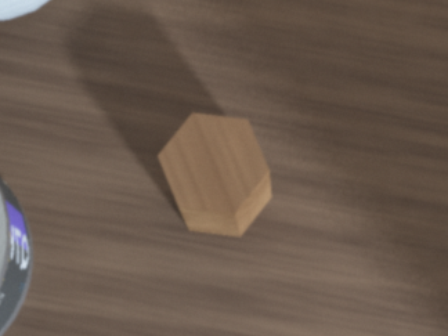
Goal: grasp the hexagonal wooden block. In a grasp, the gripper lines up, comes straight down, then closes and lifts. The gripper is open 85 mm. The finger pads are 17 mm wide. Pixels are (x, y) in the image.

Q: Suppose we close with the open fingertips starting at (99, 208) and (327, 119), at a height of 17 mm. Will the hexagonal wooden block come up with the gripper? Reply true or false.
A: true
